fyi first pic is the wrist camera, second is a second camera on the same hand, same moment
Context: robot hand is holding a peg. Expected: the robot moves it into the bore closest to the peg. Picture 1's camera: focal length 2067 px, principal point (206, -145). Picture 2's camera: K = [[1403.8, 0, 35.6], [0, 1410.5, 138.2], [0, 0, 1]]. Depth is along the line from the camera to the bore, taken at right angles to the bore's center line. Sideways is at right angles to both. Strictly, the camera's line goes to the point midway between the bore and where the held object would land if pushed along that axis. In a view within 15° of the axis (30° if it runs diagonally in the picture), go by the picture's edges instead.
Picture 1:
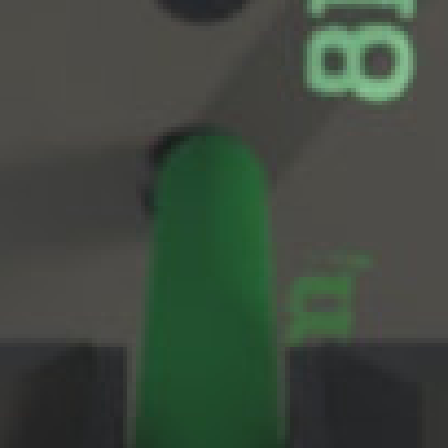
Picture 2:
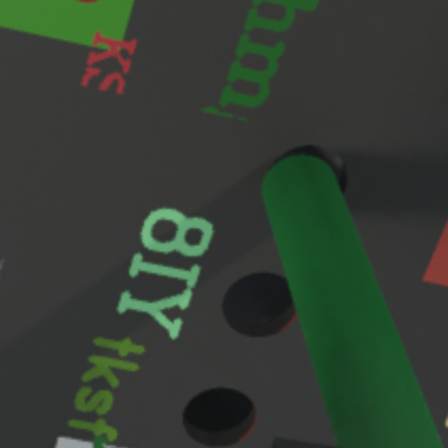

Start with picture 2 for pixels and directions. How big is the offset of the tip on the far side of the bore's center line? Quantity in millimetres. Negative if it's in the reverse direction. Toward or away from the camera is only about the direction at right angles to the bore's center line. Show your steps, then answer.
Picture 2: tip at (298, 187), bore at (306, 181)
Picture 1: tip at (211, 186), bore at (196, 181)
Let g be the gap along the axis, d the offset away from picture 2's camera, and s the offset to the right in picture 2
s ≈ -0.9 mm
In picture 2 it looks 0.4 mm out along the axis: 0.51 g + 0.86 d + 0.01 s = 0.4
In picture 1 it looks 0.3 mm out along the axis: 0.27 g - 0.8 d + 0.53 s = 0.3
Solving: g = 1.6 mm, d = -0.4 mm
Answer: -0.4
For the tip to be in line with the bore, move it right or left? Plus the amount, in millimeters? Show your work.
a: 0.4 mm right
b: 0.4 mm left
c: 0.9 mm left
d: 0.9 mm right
Tip at (298, 187), bore at (306, 181)
Gap along the axis ≈ 1.6 mm
Pushed straight in, it lands at (296, 180)
Its miss has a component of 9.2 px left
Scale that way ≈ 9.91 px/mm
Offset = 9.2 / 9.91 = 0.9 mm
Answer: d
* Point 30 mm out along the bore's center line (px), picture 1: (194, 328)
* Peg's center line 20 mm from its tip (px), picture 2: (337, 298)
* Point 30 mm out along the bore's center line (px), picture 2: (367, 357)
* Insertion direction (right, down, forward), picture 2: [0.00, -0.46, 0.89]
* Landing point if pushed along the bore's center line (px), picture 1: (211, 180)
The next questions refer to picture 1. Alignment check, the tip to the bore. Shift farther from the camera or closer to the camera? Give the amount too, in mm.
0.1 mm farther
